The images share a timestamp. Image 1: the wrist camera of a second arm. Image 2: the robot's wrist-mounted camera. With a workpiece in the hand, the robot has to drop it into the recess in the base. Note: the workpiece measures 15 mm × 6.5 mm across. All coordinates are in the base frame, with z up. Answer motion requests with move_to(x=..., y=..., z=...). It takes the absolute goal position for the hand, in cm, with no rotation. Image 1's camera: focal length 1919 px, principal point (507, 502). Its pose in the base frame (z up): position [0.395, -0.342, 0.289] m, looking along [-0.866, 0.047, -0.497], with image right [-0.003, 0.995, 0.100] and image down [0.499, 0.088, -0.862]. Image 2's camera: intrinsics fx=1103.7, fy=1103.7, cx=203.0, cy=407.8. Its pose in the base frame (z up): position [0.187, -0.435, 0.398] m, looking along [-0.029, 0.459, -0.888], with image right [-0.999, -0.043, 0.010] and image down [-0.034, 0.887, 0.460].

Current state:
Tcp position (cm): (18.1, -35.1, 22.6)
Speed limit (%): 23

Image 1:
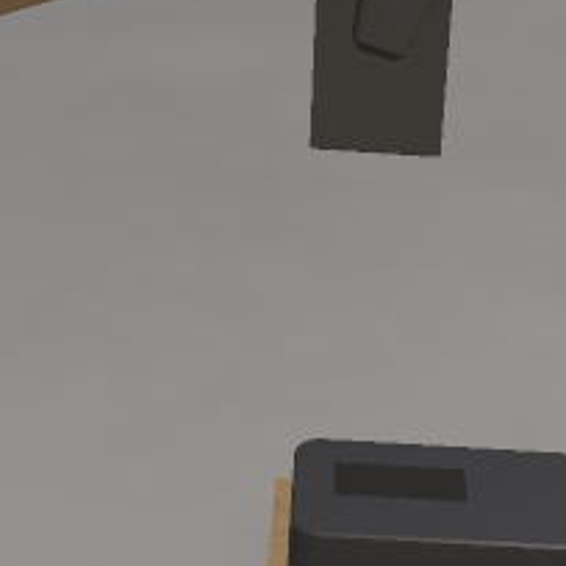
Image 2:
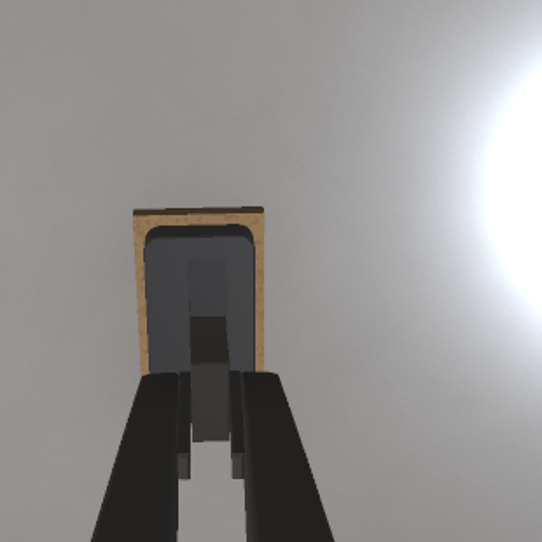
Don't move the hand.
move_to(x=18.1, y=-35.1, z=22.6)
